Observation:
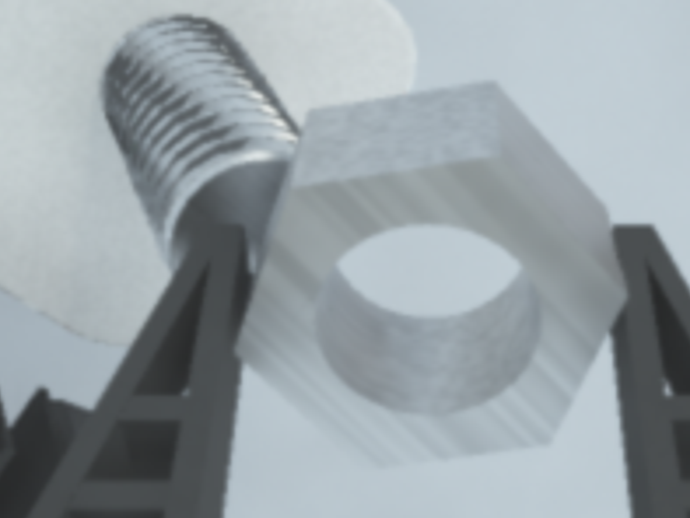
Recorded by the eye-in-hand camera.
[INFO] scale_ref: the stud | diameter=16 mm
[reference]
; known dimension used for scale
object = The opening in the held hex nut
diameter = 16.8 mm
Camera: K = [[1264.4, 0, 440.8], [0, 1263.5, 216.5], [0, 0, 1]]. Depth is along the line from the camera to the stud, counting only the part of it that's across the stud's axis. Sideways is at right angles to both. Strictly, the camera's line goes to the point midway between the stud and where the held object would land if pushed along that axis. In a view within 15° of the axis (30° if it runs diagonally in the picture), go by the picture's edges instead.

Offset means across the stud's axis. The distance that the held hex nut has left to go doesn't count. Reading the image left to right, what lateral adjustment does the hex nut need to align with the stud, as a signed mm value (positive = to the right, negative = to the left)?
-12.2 mm
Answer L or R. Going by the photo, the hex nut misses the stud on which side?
R
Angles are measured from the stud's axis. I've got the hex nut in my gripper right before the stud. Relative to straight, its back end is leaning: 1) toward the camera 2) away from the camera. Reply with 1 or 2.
1
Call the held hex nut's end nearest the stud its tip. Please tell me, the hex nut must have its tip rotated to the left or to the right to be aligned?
To the left.
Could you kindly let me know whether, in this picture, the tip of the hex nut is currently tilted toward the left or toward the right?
The tip is tilted toward the right.
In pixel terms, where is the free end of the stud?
(257, 235)
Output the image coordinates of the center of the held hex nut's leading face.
(429, 233)
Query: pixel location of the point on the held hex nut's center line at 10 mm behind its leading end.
(428, 297)
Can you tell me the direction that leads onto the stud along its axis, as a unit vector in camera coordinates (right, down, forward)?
[-0.39, -0.50, 0.77]
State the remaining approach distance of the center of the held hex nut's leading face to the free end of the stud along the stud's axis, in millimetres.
5.5 mm
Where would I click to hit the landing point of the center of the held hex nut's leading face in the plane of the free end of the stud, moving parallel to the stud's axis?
(405, 200)
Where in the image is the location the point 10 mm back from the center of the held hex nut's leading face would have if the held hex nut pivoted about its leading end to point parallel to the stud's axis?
(478, 299)
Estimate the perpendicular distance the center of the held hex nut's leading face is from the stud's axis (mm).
13.3
